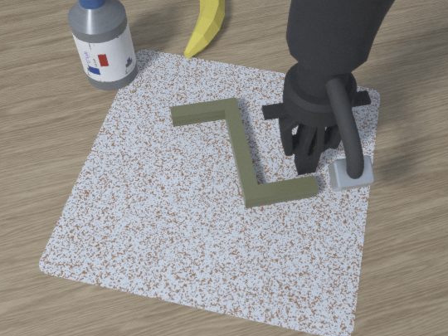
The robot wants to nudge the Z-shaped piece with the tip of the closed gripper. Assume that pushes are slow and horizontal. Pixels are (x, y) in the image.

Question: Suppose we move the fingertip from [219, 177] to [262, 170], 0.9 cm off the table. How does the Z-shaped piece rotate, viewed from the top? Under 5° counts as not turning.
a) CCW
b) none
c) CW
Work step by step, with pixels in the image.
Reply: In the image, it goes mostly right.
The center of mass is at [240, 150].
The push's line passes below the center of mass.
Pushing right, below the center of mass, turns it counterclockwise.
Answer: a
